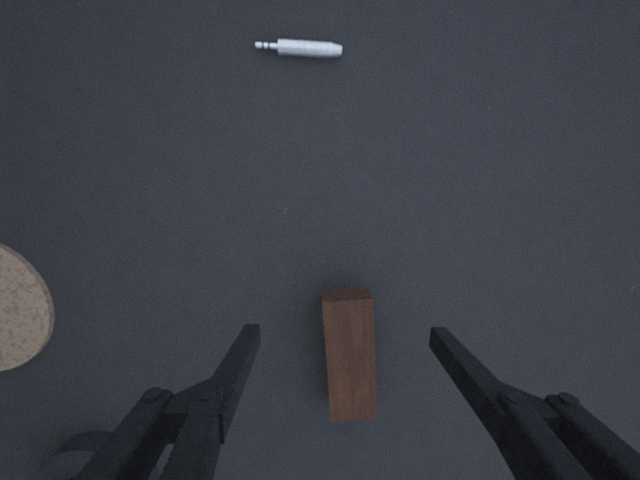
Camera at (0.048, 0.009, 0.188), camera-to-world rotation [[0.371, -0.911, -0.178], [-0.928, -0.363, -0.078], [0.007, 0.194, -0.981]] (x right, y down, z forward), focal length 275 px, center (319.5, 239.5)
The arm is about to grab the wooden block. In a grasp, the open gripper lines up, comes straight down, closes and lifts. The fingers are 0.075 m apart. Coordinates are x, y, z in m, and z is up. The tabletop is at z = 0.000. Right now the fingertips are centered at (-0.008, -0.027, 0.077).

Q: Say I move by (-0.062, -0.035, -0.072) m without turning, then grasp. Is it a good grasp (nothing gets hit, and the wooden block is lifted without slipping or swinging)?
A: Yes.

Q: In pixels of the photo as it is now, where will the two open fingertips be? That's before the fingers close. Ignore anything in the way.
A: (297, 369) and (397, 371)

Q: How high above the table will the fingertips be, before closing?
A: 0.005 m
